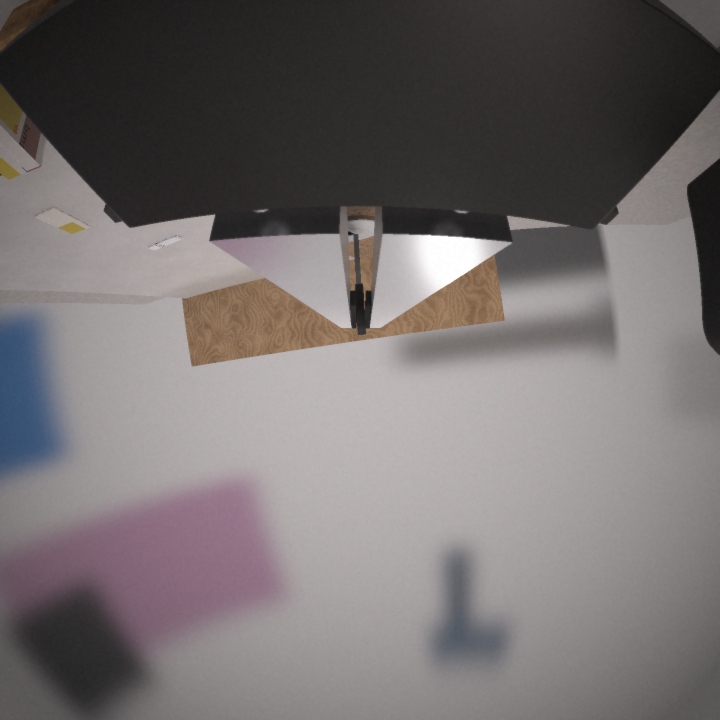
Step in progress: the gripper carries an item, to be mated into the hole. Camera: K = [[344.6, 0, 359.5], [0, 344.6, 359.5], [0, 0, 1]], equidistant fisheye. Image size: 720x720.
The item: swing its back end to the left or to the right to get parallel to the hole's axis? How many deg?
5° right
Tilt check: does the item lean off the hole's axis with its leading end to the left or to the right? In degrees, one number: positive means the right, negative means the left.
+5
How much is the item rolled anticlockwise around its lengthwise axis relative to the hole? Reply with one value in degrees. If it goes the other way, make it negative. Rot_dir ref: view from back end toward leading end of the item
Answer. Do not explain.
-27
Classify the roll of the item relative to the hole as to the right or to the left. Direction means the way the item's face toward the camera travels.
Right
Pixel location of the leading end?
[355, 234]
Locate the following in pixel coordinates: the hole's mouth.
[348, 233]
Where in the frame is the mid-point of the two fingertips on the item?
[360, 321]
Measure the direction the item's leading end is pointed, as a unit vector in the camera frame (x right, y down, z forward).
[-0.06, -0.99, -0.13]
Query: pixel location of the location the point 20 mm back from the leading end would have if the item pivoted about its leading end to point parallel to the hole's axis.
[362, 281]
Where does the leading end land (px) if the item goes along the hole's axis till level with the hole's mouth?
[355, 231]
